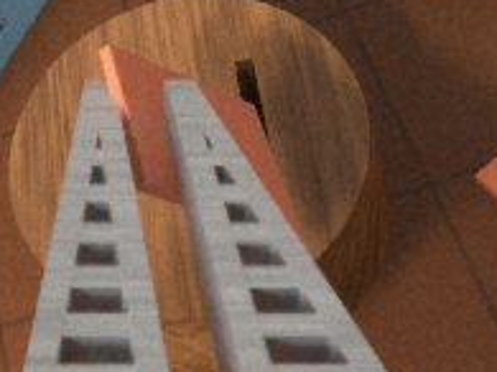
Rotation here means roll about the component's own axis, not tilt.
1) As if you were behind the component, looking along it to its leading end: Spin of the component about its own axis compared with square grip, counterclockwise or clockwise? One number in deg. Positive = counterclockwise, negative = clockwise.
13

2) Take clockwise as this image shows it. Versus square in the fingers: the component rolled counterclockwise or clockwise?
counterclockwise
